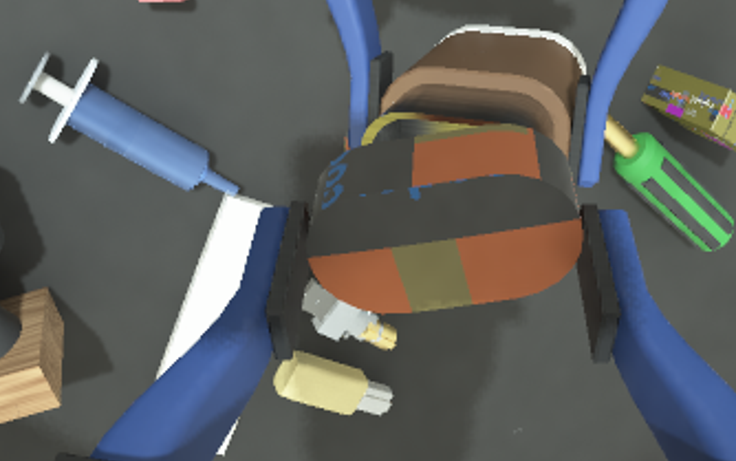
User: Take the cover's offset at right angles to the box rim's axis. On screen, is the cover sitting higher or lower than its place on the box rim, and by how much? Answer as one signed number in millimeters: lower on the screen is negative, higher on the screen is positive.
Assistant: +4.6 mm

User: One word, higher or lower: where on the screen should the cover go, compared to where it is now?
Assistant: lower

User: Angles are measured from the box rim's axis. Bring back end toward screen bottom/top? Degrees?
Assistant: Toward screen top, 16.7°

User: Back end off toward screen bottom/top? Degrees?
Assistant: Toward screen bottom, 16.7°

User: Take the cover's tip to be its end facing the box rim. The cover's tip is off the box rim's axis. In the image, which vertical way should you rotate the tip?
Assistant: Down

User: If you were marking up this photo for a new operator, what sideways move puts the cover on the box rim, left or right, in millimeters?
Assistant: Left, 5.0 mm

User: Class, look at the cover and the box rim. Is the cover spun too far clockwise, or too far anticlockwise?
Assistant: anticlockwise

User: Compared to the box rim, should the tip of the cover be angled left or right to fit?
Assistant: Right.

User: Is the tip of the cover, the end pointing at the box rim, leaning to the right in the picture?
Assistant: No

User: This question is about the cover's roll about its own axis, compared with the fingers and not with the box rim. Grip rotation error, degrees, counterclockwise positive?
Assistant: +11.8°

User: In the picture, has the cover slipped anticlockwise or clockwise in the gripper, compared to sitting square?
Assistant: anticlockwise
